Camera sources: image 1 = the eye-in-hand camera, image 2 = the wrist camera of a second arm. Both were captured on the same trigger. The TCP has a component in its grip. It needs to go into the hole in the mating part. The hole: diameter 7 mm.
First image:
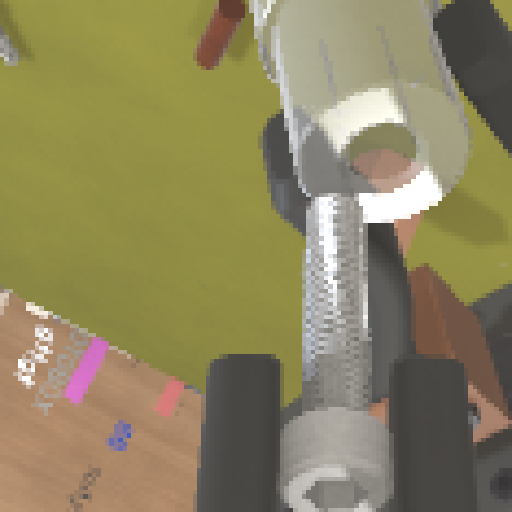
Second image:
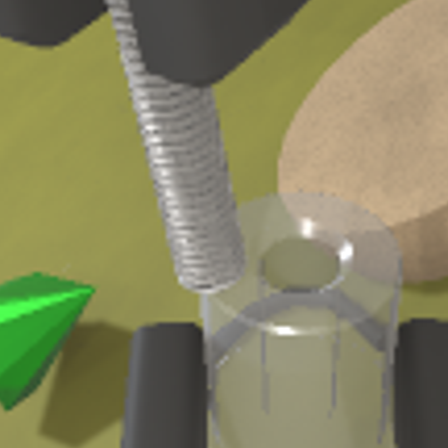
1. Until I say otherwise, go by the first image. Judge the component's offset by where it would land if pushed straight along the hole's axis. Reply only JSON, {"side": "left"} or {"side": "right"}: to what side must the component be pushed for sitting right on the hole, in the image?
{"side": "right"}

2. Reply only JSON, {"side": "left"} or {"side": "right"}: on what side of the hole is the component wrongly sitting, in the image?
{"side": "left"}

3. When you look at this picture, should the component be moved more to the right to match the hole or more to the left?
right

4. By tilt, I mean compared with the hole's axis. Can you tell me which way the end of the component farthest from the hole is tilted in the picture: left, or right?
Left

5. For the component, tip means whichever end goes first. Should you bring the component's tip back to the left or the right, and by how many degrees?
The left, 8°

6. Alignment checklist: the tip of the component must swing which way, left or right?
left

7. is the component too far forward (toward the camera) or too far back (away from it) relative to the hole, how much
too far back, 4.9 mm

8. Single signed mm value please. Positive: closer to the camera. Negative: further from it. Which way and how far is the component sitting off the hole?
-4.9
